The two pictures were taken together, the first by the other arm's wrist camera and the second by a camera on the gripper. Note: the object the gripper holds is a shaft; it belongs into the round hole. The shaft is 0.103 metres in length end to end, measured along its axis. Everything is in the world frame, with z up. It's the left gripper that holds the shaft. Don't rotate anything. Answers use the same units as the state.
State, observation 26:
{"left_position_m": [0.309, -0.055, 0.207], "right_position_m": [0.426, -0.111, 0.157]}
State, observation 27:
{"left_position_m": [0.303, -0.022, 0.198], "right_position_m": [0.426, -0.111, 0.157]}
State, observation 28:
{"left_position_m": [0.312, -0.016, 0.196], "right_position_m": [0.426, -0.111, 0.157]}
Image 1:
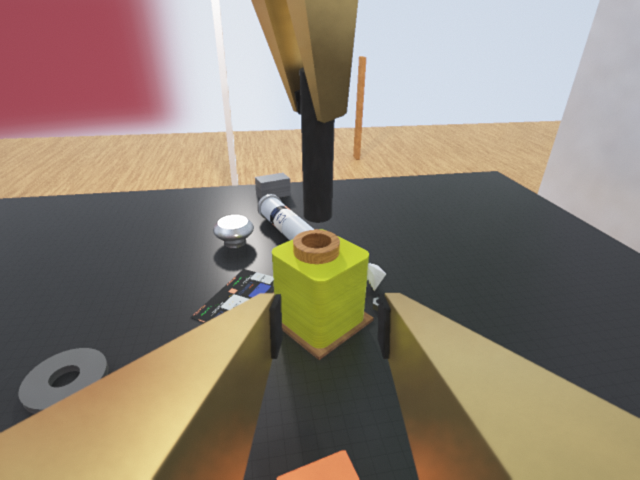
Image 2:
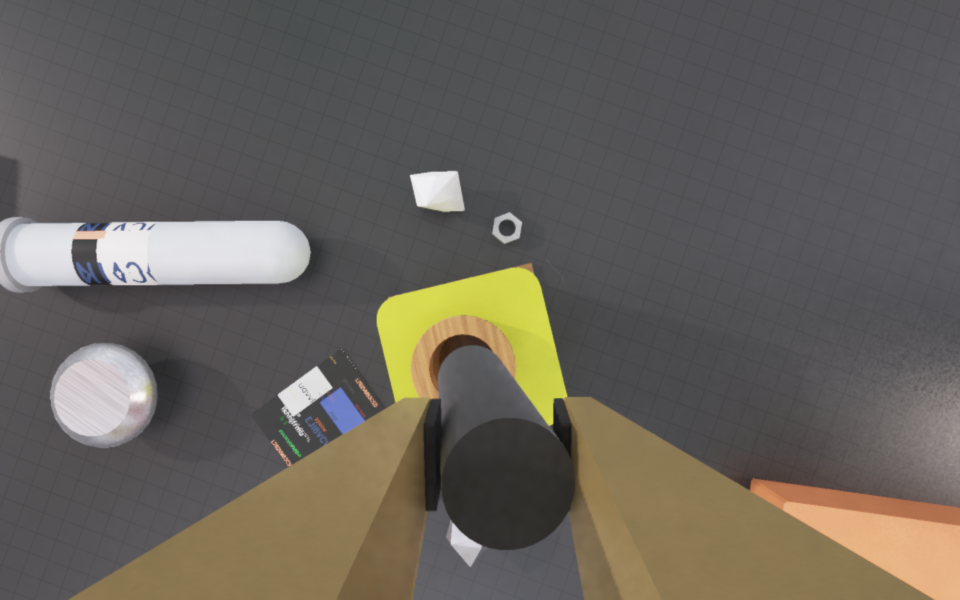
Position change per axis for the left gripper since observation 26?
[0.003, 0.039, -0.011]

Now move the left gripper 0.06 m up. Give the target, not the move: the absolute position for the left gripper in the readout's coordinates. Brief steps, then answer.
Now at [0.312, -0.016, 0.196]
Move by [0.000, 0.000, 0.060]
x: 0.312 + 0.000 = 0.312
y: -0.016 + 0.000 = -0.016
z: 0.196 + 0.060 = 0.256
=> [0.312, -0.016, 0.256]
